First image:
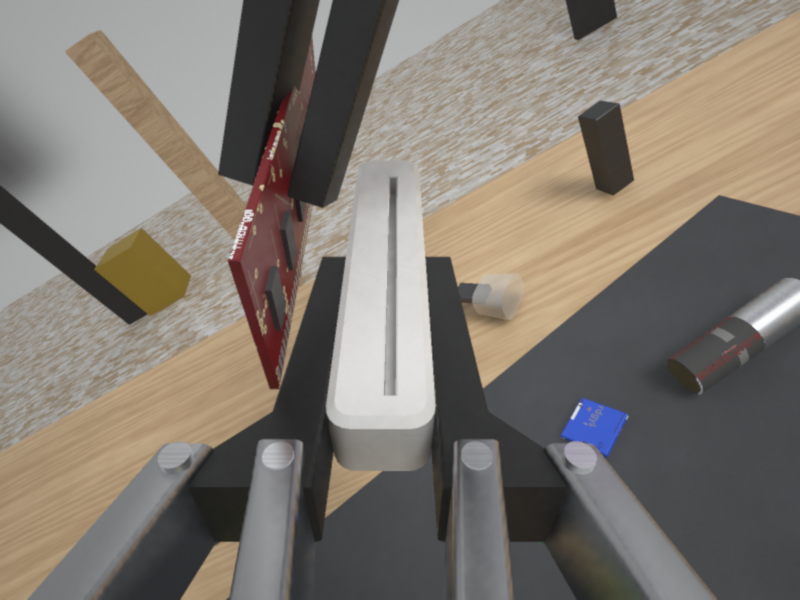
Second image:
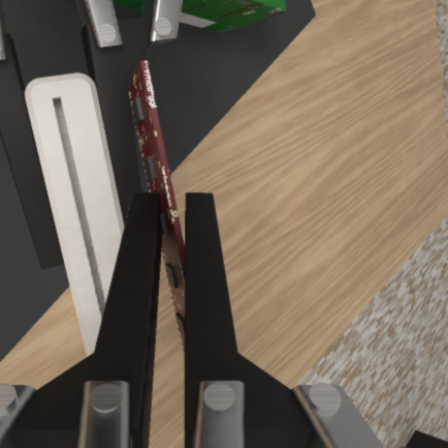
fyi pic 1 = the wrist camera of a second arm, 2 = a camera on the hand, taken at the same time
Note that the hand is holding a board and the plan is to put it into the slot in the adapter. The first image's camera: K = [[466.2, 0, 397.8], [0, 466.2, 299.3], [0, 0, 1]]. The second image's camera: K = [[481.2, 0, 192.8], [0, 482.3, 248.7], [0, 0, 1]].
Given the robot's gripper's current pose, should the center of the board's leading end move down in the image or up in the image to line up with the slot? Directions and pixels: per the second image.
Down

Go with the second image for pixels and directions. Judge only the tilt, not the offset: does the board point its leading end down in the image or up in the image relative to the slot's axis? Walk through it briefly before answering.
Leading end at [159, 227]
30 mm back along its center line: [178, 236]
If it were straight, that would be at [185, 247]
The difference has a component of 11.8 px up in the image
At about 4.32 px/mm, that's 11.8 / 4.32 = 2.7 mm
Its tail end leans asin(2.7 / 30) = 5° that way, so its leading end points down in the image
Final answer: Down

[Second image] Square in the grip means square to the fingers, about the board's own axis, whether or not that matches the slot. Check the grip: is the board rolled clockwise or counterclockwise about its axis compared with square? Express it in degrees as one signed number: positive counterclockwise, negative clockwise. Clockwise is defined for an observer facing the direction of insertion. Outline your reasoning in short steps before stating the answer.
Across its leading end, its midline runs from [131, 96] to [184, 347]
Square in the fingers, that would run from [158, 95] to [159, 351]
So it's rolled about 12° counterclockwise
Final answer: +12

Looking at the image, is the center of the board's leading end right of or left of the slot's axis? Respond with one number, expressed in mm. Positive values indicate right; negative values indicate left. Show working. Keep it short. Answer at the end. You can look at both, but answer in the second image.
Leading end at [159, 227], slot at [87, 238]
Gap along the axis ≈ 3.9 mm
Pushed straight in, it lands at [156, 225]
Its miss has a component of 69.2 px right
Scale that way ≈ 3.45 px/mm
Offset = 69.2 / 3.45 = 20.1 mm
Final answer: +20.1

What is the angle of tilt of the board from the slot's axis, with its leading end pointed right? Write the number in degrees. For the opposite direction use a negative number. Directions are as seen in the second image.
+3

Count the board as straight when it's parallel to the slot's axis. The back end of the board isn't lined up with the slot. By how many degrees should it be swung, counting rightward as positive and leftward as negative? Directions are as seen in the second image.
+3°
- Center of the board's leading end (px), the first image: [303, 242]
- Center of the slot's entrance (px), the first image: [391, 256]
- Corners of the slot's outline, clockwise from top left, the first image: [389, 178], [396, 178], [395, 388], [383, 388]
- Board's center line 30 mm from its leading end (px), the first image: [283, 116]
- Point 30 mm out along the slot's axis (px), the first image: [390, 130]
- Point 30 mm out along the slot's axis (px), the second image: [95, 262]
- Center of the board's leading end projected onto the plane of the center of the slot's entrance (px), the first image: [305, 255]

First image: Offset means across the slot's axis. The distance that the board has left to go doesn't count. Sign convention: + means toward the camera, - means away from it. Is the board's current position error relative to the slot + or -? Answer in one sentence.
The error is -.

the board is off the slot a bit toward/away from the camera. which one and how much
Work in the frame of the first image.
away, 3.1 mm
